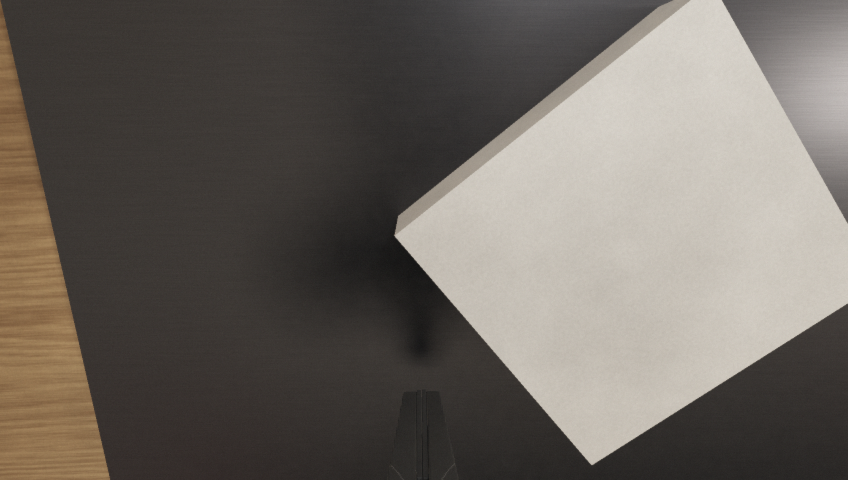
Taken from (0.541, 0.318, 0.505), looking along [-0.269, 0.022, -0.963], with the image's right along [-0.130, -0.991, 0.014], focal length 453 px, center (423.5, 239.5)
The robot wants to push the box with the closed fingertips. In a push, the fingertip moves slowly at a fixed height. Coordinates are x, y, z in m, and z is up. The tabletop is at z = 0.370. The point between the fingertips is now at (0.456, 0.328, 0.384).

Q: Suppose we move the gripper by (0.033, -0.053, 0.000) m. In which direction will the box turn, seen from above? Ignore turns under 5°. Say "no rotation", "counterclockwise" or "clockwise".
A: no rotation

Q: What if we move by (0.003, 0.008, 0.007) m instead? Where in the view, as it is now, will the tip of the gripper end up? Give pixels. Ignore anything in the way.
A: (394, 409)

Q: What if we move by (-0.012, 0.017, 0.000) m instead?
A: (372, 437)

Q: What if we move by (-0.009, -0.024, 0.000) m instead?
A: (502, 414)

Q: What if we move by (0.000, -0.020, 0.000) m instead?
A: (486, 391)

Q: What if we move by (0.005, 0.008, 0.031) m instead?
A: (386, 466)
